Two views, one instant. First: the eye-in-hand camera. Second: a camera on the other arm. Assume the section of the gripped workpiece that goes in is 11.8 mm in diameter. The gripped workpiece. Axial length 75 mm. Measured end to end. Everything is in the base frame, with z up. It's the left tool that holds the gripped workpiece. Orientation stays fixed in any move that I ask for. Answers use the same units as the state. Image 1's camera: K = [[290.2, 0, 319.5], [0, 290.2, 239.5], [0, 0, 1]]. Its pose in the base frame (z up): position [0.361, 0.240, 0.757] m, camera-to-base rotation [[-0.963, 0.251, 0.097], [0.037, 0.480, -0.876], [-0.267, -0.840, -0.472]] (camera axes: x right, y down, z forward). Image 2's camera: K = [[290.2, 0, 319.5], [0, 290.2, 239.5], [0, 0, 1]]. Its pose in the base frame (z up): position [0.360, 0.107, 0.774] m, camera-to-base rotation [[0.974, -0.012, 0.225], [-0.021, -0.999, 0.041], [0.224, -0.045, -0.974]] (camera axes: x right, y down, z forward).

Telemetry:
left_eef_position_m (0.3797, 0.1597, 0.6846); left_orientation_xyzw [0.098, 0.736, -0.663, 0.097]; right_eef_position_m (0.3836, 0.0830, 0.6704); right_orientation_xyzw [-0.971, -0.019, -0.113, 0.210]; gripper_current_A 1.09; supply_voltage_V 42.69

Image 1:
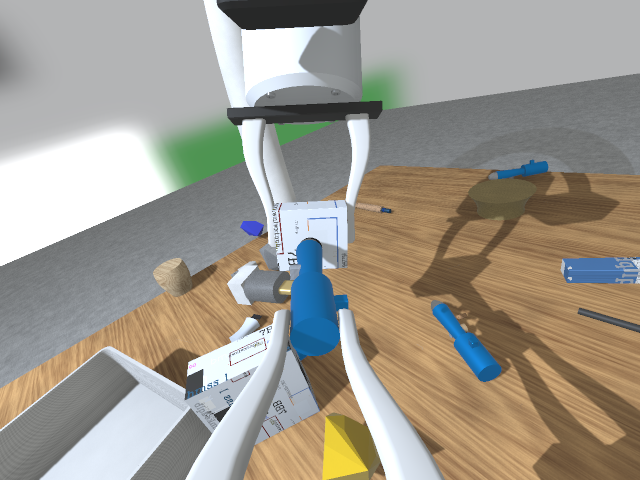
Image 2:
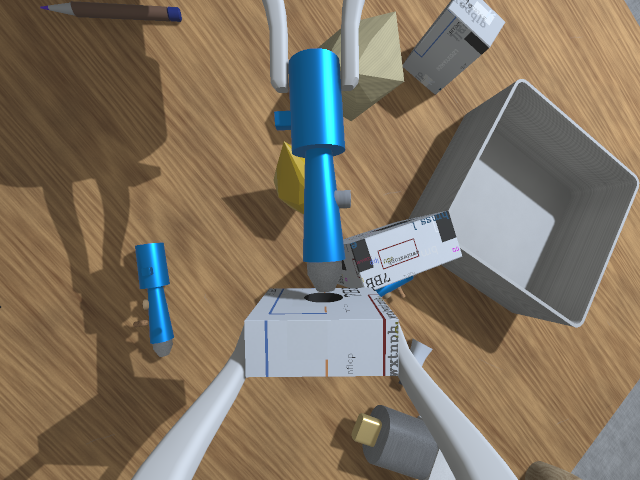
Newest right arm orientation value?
[-0.971, -0.019, -0.113, 0.210]
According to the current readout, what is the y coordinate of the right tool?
0.0830 m
